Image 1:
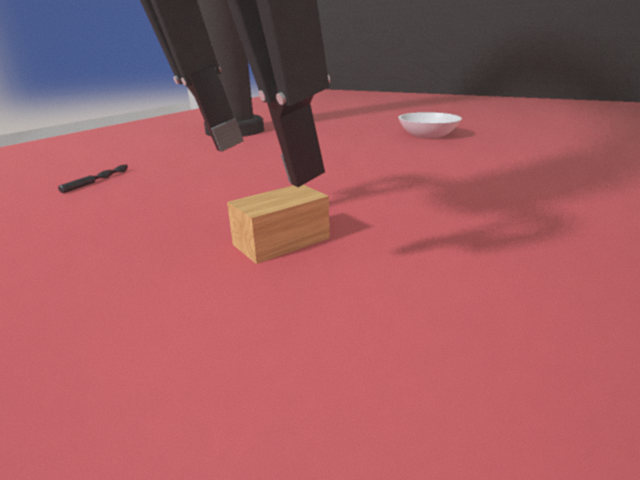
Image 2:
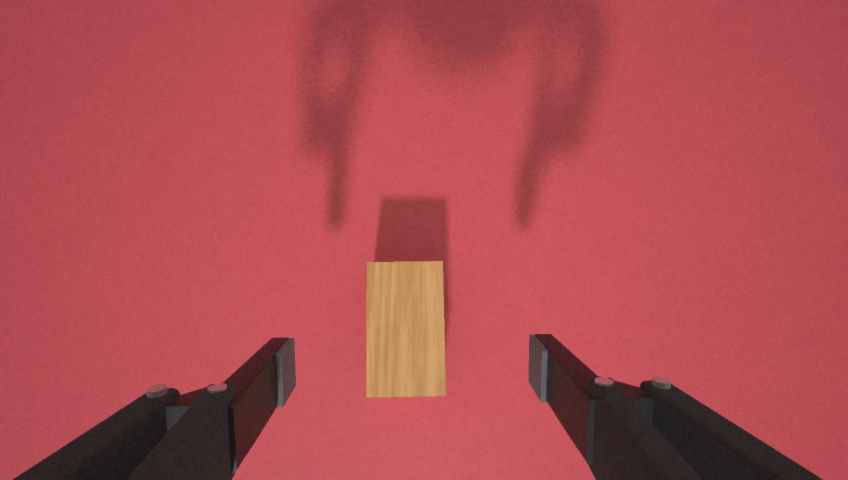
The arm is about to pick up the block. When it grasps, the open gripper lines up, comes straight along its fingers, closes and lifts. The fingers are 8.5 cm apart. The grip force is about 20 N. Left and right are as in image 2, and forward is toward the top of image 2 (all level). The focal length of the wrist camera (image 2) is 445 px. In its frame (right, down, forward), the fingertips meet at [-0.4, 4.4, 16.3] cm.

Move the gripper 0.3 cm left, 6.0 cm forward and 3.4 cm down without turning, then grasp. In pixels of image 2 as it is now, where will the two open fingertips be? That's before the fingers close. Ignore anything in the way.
[313, 217] and [497, 216]

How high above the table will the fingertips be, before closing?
2.5 cm

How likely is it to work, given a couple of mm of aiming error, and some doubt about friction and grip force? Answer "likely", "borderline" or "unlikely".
unlikely

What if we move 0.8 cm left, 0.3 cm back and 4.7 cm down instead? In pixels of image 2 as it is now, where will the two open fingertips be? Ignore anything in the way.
[303, 355] and [485, 353]

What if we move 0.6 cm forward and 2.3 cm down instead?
[310, 339] and [513, 336]
